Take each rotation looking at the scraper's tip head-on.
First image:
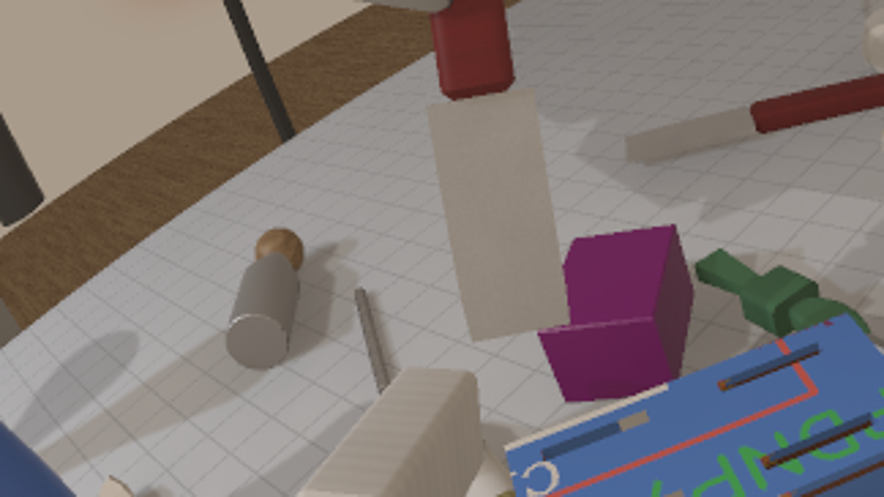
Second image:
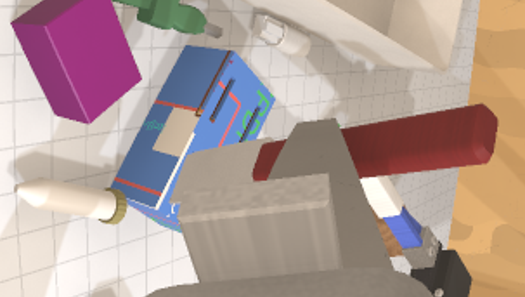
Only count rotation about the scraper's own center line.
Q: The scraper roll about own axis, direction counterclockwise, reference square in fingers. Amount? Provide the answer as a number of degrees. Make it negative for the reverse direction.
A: -30.0
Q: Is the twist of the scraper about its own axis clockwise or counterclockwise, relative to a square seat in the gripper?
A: clockwise
